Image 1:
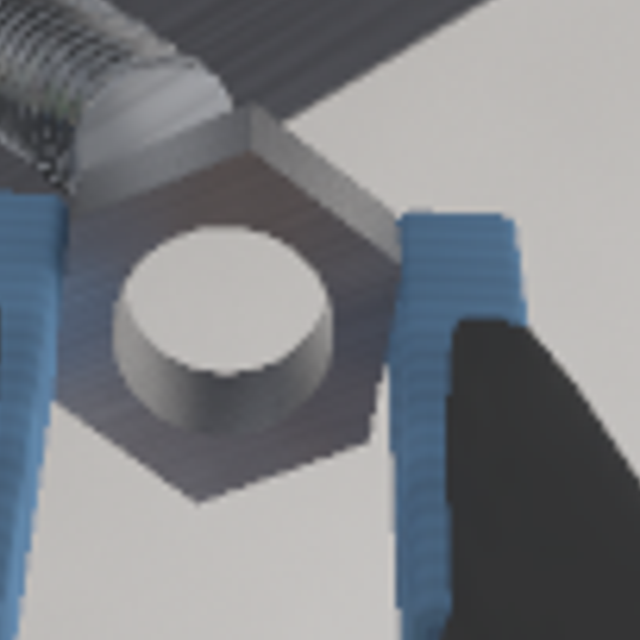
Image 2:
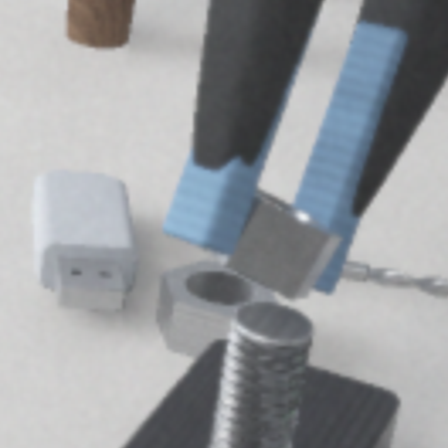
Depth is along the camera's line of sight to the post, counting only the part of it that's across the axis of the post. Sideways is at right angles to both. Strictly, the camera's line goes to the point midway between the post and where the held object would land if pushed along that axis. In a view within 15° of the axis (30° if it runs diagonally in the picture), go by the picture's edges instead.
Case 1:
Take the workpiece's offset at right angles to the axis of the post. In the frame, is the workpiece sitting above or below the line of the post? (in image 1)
Below

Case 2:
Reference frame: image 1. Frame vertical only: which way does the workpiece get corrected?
Toward the top

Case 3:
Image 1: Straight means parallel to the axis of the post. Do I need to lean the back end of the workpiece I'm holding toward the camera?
No.

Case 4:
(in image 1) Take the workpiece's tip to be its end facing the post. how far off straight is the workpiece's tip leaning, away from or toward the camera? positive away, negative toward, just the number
+24°

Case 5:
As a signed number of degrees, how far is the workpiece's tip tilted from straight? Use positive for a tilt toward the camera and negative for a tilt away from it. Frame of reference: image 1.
-24°

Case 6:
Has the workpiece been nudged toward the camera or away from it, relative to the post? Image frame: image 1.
Away from it

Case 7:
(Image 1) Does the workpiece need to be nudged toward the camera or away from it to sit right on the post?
Toward it

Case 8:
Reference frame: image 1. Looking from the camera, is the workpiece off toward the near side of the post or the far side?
Far side
